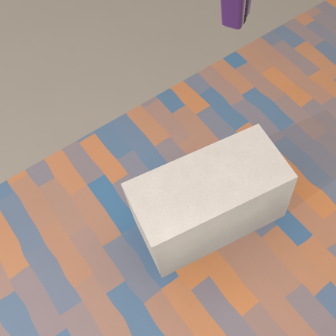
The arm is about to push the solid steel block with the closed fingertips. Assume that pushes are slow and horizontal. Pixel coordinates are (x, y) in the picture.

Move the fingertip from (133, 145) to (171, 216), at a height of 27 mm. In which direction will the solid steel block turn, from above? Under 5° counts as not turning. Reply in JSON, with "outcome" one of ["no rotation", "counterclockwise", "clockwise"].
{"outcome": "counterclockwise"}

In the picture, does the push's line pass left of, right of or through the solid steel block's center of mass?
Left of it

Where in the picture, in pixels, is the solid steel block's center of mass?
(210, 201)

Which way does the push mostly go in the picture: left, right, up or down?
down
